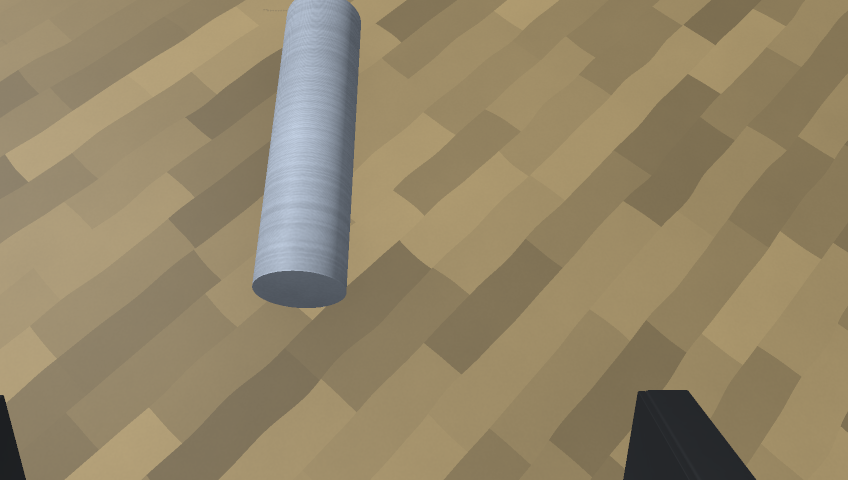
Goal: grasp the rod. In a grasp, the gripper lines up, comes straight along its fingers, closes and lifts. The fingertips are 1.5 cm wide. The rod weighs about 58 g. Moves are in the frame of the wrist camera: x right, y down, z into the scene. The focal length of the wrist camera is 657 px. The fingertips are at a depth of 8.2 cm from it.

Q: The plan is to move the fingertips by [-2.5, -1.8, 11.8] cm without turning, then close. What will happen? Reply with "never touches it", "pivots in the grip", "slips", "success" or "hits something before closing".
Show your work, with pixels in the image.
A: Open fingertips: [177, 265] and [428, 265]
Their height above the table: 1.1 cm
Way in: clear.
The fingers overlap it by 1.8 cm from their tips.
Width at the pads: 2.7 cm
Once gripped, the pads press on it head-on.
Weight: about 58 g
Center of mass: [313, 140]
The pads can hold that.
Answer: success
